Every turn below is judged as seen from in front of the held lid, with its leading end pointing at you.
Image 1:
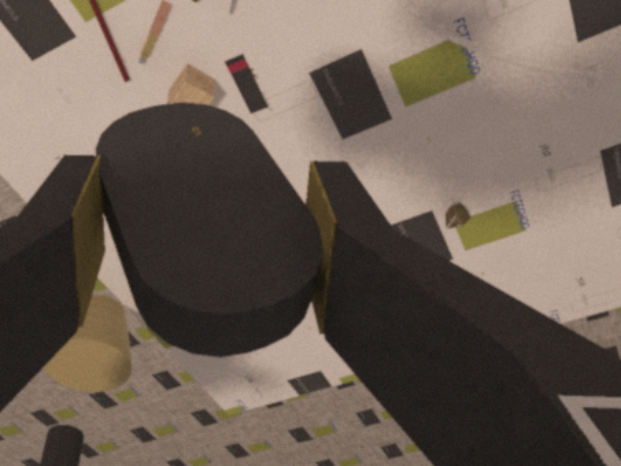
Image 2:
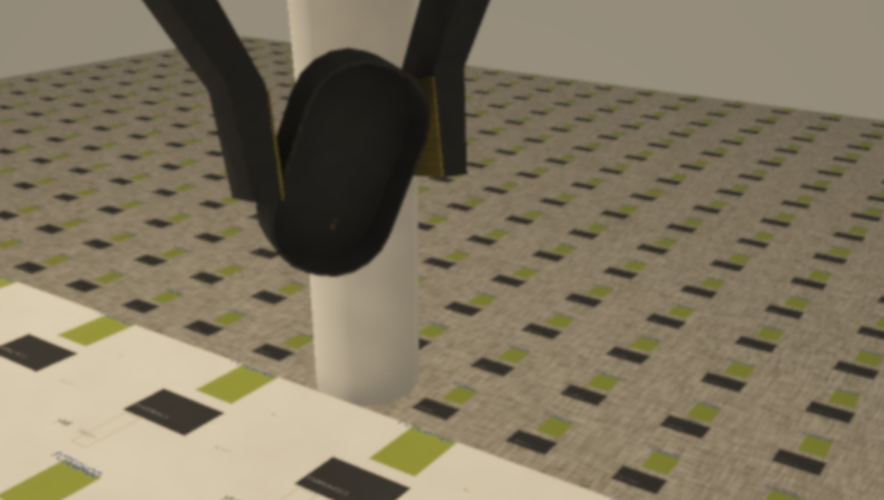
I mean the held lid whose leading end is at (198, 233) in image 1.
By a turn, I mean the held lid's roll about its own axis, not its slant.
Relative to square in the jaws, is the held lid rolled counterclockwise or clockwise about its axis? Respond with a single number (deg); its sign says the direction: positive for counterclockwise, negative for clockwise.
-22
